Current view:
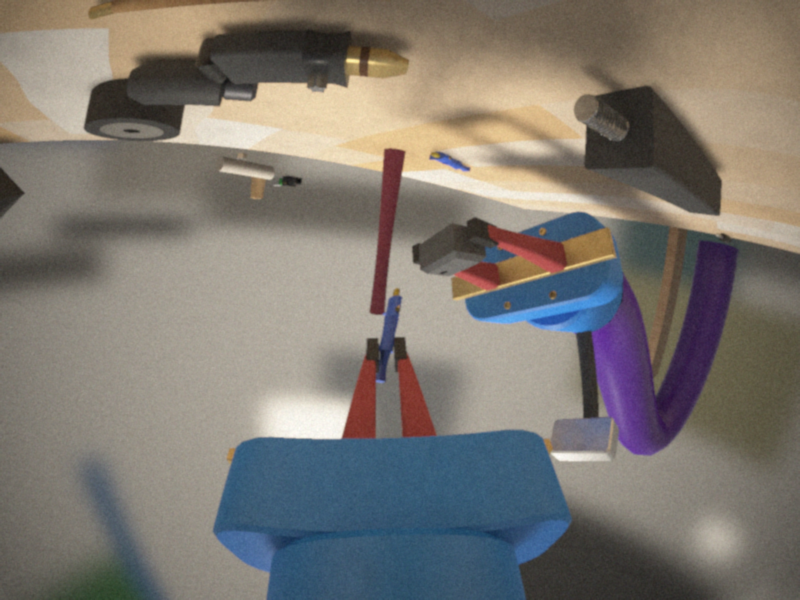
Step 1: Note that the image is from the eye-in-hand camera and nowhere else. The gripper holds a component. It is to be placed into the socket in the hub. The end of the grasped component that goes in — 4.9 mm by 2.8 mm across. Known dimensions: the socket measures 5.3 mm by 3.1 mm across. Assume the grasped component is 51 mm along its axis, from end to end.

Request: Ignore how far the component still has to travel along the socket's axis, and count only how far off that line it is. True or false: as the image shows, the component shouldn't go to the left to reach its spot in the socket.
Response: True

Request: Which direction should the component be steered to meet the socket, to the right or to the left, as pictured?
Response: It should be steered to the right.

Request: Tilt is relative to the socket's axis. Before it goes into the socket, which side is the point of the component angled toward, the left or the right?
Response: It's angled toward the right.

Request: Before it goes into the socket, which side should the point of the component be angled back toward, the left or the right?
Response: It should be angled back toward the left.

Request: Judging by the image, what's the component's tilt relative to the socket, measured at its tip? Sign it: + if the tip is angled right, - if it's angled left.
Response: 11°

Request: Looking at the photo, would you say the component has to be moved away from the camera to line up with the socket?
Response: No

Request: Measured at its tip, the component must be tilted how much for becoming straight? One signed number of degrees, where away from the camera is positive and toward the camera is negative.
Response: -9°
